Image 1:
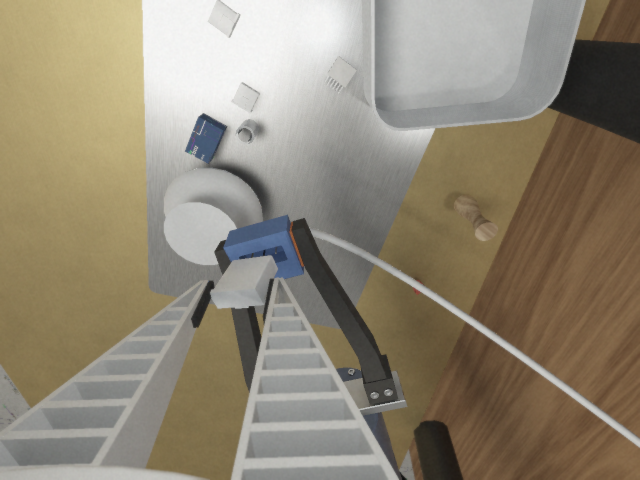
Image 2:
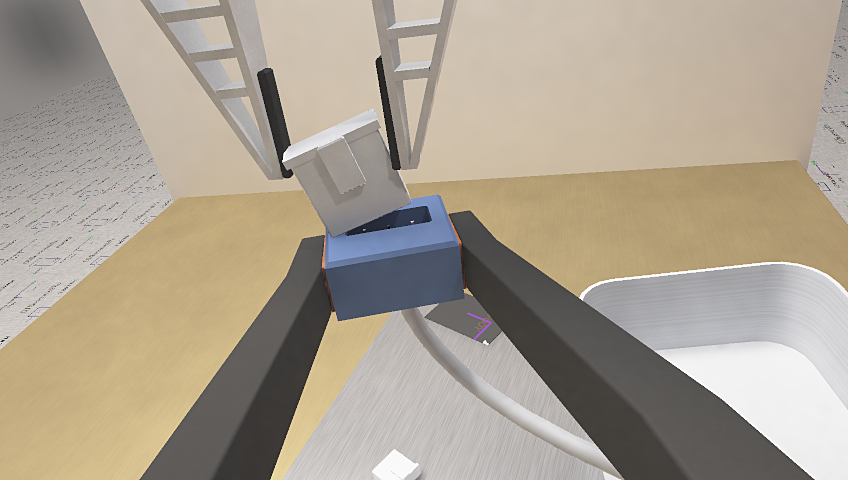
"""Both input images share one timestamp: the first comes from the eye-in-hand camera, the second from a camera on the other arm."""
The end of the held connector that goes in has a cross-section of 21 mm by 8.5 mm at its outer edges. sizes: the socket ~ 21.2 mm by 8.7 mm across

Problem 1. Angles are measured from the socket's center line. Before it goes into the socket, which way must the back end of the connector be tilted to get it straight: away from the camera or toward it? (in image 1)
The back end must be tilted 7° toward the camera.
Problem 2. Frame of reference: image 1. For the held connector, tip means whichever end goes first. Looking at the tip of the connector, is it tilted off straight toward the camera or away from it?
Toward
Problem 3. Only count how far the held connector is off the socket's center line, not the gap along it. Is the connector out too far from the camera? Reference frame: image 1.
Yes
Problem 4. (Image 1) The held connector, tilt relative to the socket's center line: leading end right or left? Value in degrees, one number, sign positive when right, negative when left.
14
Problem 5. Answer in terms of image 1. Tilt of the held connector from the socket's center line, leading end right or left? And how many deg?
Right, 14°
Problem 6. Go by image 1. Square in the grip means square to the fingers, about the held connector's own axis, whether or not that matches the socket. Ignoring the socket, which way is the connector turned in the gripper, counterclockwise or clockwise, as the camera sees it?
It's turned counterclockwise in the gripper.
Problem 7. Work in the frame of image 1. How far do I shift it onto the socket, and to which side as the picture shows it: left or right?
3.1 mm to the right
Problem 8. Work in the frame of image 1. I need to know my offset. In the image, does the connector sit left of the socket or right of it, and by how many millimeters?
Left of it, 3.1 mm
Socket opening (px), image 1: x=263, y=258
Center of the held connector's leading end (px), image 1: x=255, y=264
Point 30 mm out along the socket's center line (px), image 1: x=255, y=303
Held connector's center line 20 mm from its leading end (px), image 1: x=237, y=295
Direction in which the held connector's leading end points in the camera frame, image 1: [0.22, -0.56, 0.80]
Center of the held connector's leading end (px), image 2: x=370, y=213
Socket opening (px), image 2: x=387, y=220
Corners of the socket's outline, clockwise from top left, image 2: x=344, y=219, x=427, y=205, x=432, y=221, x=344, y=236
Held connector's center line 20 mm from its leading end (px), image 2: x=332, y=141
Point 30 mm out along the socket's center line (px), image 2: x=367, y=100
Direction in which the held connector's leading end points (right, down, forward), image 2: [0.37, 0.78, 0.51]
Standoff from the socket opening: 2.8 mm
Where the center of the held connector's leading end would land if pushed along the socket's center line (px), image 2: x=372, y=223
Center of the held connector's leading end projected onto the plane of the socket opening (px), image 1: x=255, y=261
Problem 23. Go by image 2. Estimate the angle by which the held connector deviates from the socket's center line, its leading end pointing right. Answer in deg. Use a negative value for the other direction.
15
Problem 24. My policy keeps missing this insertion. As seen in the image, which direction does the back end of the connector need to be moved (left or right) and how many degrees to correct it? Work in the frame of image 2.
Right, 15 degrees
